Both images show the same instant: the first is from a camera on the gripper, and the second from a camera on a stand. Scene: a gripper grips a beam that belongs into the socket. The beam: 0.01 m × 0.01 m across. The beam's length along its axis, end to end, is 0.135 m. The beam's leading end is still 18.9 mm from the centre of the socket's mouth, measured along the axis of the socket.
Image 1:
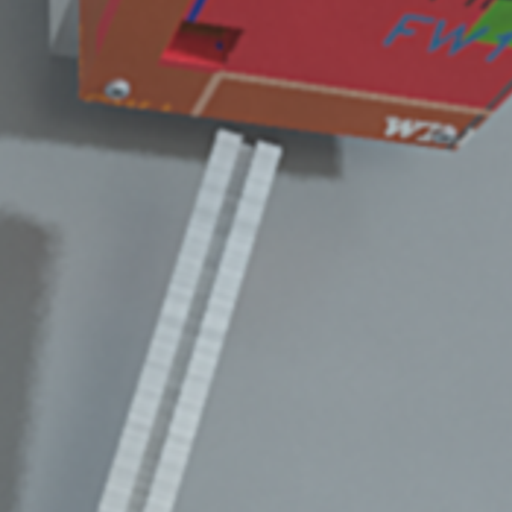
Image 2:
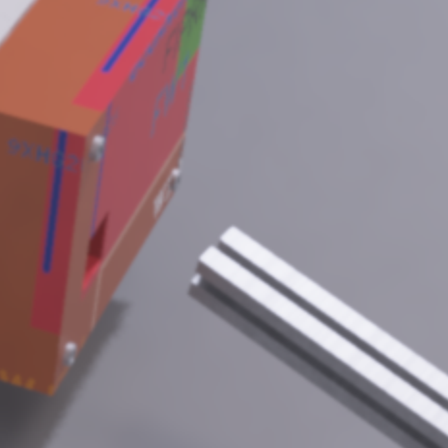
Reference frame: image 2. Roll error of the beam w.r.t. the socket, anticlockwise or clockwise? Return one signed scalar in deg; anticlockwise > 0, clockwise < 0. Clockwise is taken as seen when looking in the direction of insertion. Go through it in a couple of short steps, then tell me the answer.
Across its leading end, its midline runs from [193, 276] to [226, 245]
Matched to the socket, that would run from [194, 272] to [224, 249]
So it's rolled about 12° anticlockwise
Answer: +12
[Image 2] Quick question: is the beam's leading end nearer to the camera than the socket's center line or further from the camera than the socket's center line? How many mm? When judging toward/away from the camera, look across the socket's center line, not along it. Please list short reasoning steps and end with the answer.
Image 2: leading end at [210, 260], socket at [95, 250]
Image 1: leading end at [246, 151], socket at [203, 44]
Let g be the gap along the axis, d the offset away from image 2's camera, and s the offset downward in image 2
s ≈ -3.9 mm
In image 2 it looks 19.6 mm out along the axis: 0.98 g + 0.21 d = 19.6
In image 1 it looks 6.3 mm across the axis (right is positive): 0.57 d - 0.82 s = 6.3
Solving: g = 18.8 mm, d = 5.4 mm
Answer: further, 5.4 mm
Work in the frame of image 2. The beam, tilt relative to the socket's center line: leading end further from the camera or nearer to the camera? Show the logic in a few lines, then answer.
If it were straight, the beam would be seen about 81° from end-on
It's seen about 76° from end-on
Its tail end leans 81 - 76 = 5° nearer to the camera, so its leading end points further from the camera
Answer: further
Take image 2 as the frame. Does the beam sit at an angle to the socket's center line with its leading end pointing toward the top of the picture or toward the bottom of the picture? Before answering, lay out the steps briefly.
Leading end at [210, 260]
30 mm back along its center line: [350, 359]
If it were straight, that would be at [377, 309]
The difference has a component of 55.9 px toward the bottom of the picture
At about 5.88 px/mm, that's 55.9 / 5.88 = 9.5 mm
Its tail end leans asin(9.5 / 30) = 18° that way, so its leading end points toward the top of the picture
Answer: up
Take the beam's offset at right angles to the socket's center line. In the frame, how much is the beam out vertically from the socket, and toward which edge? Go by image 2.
3.9 mm, toward the top edge
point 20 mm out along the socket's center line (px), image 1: [206, 152]
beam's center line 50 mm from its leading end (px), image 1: [153, 449]
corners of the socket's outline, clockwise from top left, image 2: [108, 210], [102, 259], [82, 290], [89, 241]
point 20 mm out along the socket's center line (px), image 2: [205, 282]
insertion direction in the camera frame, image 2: [-0.92, -0.28, 0.27]
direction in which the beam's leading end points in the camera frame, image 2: [-0.76, -0.57, 0.33]
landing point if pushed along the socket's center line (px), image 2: [108, 231]
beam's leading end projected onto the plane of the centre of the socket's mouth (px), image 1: [241, 49]
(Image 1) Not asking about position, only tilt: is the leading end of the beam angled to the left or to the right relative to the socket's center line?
right
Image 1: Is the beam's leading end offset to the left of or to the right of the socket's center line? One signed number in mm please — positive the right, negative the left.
+6.2
